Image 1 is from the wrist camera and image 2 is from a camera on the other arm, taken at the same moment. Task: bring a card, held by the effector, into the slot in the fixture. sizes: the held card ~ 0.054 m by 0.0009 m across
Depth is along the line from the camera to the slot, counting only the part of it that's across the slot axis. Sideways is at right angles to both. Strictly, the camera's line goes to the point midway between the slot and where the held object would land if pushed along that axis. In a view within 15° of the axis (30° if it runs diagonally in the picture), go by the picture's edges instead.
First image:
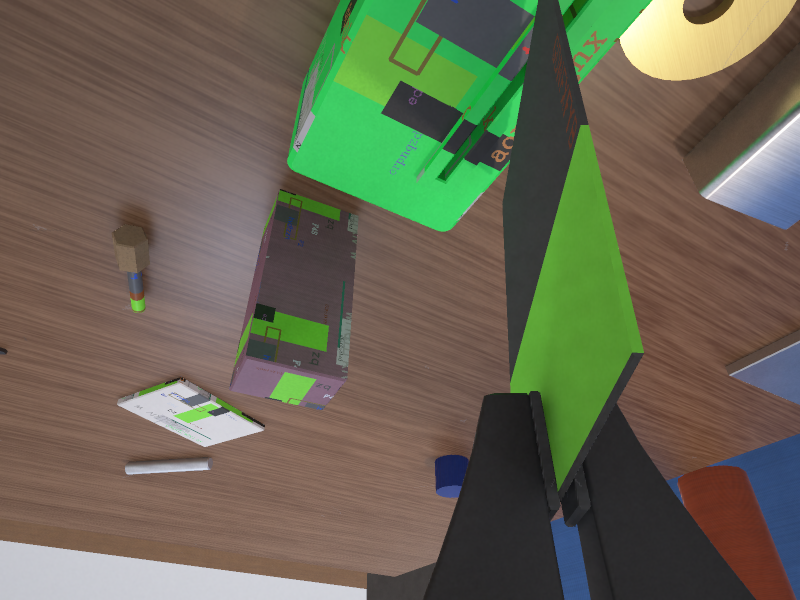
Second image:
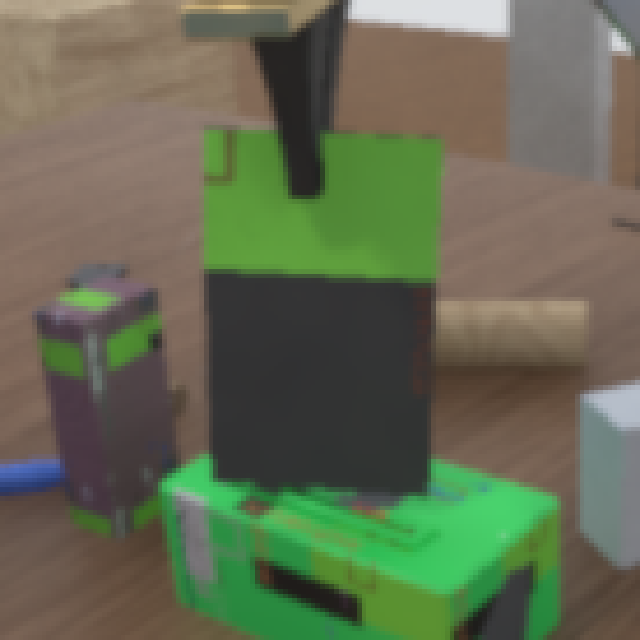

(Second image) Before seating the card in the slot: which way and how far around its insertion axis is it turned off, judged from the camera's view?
counterclockwise 29.3°
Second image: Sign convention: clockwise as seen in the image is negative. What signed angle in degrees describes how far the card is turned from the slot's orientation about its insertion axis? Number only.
29.3
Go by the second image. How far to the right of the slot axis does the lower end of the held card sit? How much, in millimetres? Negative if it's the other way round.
-0.5
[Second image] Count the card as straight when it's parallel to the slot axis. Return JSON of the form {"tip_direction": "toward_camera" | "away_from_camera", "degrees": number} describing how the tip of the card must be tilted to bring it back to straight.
{"tip_direction": "away_from_camera", "degrees": 4.4}
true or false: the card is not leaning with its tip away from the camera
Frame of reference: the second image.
true
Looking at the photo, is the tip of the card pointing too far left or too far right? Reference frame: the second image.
It's pointing too far left.
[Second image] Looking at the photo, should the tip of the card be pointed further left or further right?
It should be pointed further right.
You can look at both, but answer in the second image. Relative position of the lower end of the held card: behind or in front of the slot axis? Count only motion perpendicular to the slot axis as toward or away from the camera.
in front
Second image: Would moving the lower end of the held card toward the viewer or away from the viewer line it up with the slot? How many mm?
2.0 mm away
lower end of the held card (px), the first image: (521, 104)
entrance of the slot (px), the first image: (509, 93)
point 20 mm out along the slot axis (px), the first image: (522, 149)
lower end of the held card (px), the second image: (318, 489)
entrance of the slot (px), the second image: (321, 499)
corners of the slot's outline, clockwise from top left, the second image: (236, 472), (243, 469), (415, 528), (409, 533)
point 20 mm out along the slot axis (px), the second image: (315, 426)
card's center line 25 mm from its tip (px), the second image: (318, 391)
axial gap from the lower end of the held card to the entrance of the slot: 4.1 mm
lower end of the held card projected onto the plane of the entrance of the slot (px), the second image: (320, 504)
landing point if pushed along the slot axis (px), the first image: (519, 93)
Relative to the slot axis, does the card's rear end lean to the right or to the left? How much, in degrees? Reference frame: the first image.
3.8° left
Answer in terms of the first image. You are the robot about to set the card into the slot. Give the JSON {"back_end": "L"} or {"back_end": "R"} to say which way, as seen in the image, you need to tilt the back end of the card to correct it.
{"back_end": "R"}
